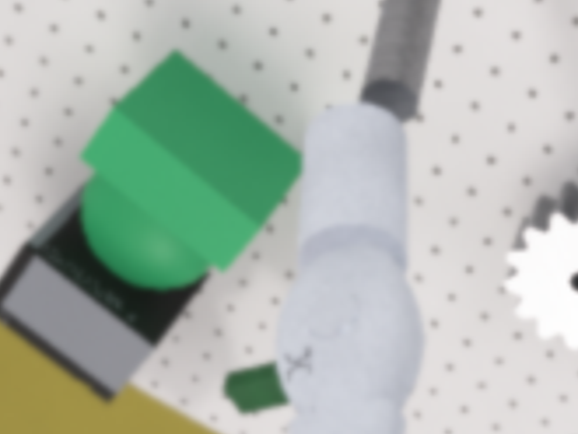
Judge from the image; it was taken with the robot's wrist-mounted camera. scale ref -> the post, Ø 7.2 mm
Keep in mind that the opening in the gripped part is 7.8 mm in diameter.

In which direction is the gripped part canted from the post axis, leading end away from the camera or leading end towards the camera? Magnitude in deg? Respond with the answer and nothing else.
away, 5°

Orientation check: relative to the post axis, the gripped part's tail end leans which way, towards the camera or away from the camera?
towards

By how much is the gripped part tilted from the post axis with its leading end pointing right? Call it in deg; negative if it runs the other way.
-8

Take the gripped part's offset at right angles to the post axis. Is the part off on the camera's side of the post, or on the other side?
the other side

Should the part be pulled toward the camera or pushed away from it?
pulled

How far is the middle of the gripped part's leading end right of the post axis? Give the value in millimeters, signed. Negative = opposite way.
-2.7

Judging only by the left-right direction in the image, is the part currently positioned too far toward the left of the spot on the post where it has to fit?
Yes

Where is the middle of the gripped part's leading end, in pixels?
[356, 141]

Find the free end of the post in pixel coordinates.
[389, 102]

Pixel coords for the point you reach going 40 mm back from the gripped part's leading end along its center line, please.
[347, 414]

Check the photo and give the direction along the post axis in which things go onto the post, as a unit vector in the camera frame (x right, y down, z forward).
[0.16, -0.82, 0.55]

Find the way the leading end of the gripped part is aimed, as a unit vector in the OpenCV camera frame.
[0.01, -0.80, 0.60]

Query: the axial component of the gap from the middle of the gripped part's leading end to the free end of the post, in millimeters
5.5 mm

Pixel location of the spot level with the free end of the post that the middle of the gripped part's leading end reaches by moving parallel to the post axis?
[364, 109]
